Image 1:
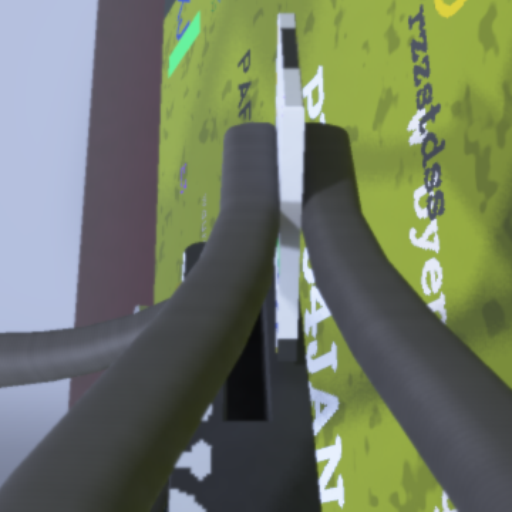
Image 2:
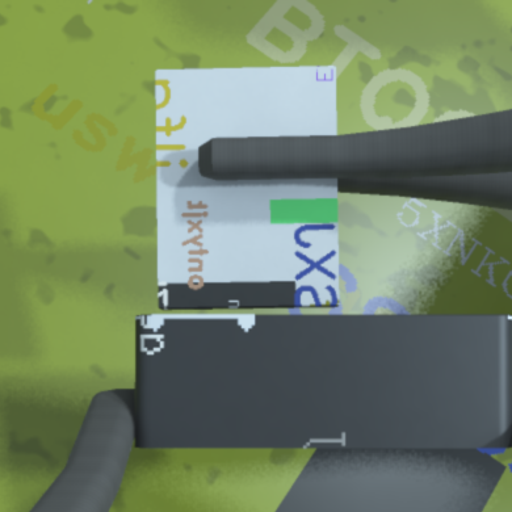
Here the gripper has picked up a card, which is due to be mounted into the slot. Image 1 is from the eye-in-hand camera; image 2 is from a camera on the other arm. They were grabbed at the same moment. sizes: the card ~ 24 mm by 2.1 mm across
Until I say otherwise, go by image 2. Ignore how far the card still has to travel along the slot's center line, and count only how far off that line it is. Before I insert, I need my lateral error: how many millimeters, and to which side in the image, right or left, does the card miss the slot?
5 mm, left
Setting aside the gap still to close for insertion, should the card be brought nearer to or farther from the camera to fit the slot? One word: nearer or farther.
nearer
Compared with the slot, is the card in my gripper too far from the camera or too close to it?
It's too far from the camera.
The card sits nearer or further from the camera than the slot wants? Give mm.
Further, 5 mm.
